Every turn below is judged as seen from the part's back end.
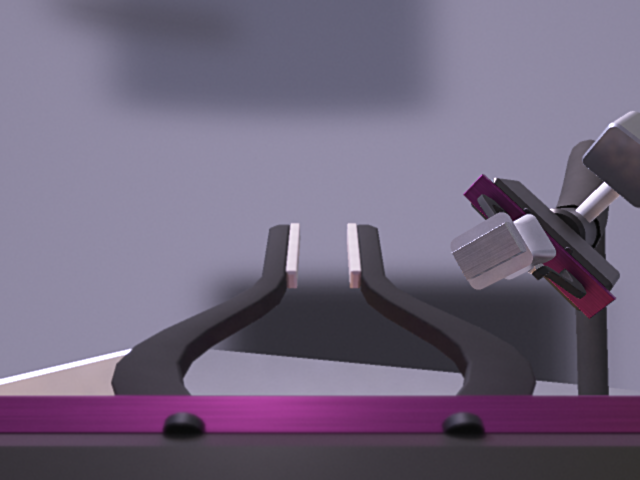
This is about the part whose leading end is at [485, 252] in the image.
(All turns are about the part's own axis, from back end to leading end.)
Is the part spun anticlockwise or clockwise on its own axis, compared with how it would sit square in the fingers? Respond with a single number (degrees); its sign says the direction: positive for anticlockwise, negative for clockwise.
14.5
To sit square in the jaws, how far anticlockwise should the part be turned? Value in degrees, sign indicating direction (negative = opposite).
-14.5
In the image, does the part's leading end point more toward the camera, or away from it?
Toward
